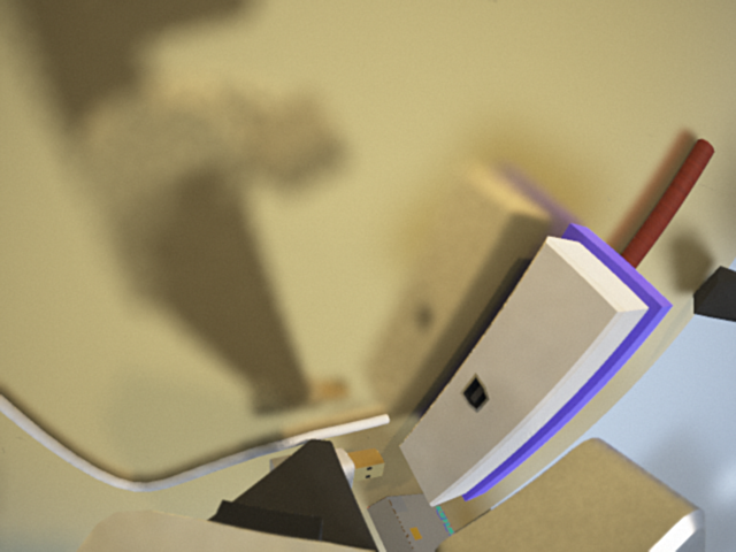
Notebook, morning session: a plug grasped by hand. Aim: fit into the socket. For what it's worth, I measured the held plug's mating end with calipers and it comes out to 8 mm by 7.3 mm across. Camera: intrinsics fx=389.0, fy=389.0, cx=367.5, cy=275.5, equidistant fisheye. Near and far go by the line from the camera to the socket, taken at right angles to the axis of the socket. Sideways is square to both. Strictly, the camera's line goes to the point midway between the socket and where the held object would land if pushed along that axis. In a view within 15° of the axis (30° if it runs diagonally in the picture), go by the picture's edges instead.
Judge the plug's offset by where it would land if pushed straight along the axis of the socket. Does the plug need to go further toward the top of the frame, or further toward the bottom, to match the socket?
Further toward the top

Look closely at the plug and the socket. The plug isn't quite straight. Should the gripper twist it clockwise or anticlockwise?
clockwise

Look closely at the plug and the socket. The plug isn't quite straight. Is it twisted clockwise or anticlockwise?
anticlockwise

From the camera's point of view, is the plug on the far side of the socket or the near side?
The far side

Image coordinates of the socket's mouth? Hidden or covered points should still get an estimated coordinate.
(475, 394)

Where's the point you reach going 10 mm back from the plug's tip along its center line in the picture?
(351, 468)

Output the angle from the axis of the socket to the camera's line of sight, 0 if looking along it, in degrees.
45 deg

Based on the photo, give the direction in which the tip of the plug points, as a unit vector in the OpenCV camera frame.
[0.88, 0.04, 0.47]

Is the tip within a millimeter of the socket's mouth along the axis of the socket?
no

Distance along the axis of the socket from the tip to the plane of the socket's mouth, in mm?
19.1 mm

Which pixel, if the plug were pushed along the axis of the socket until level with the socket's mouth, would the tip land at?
(423, 451)
